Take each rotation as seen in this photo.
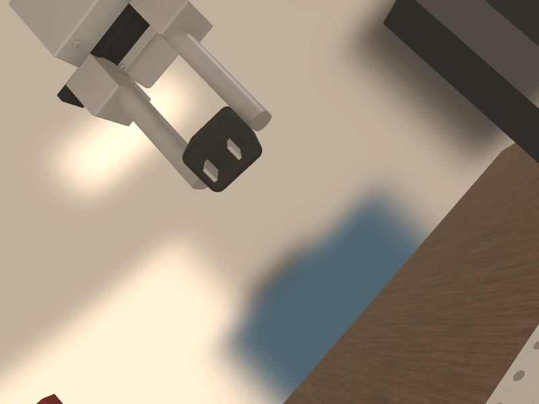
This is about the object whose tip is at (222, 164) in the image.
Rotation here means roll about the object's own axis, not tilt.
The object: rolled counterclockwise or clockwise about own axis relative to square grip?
clockwise

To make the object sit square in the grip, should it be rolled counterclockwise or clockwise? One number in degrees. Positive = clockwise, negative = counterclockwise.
-4

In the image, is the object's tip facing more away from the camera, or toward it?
toward
